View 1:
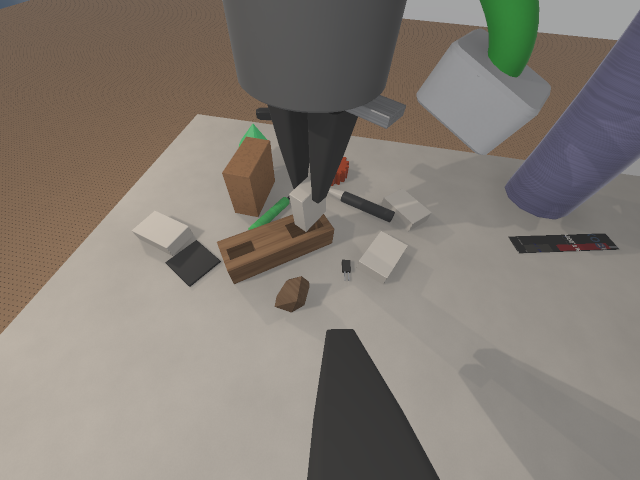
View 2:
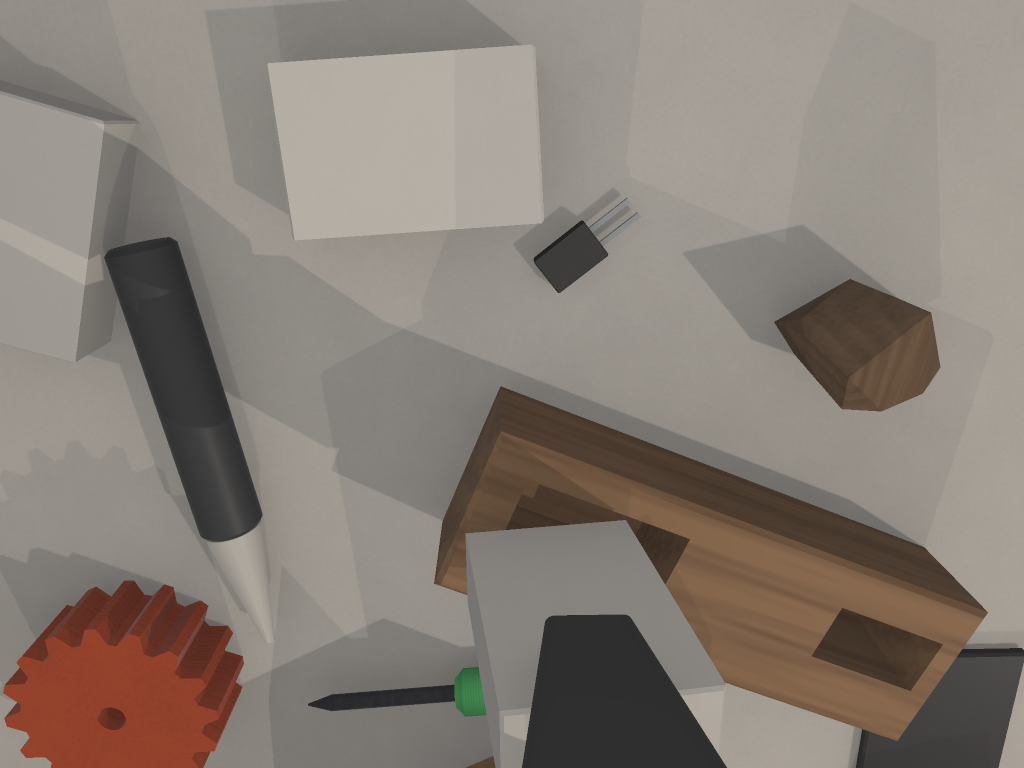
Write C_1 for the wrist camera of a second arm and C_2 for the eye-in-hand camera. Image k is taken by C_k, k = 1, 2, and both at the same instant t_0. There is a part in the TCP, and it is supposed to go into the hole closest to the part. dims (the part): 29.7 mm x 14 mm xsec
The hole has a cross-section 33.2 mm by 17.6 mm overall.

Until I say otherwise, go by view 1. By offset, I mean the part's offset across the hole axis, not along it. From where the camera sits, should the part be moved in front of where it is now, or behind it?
in front
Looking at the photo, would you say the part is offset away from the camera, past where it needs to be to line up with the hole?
Yes
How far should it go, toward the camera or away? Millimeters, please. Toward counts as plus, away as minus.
+6.6 mm
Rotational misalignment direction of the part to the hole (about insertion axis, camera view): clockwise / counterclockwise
counterclockwise
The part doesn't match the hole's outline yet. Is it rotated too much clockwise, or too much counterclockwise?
It's rotated too much counterclockwise.
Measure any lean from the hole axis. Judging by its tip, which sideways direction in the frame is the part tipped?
Right
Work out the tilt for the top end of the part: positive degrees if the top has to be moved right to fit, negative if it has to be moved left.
+4°
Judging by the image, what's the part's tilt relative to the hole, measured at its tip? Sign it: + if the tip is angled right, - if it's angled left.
4°
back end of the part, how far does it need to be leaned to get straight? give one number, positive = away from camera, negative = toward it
+7°
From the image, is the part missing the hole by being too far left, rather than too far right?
No
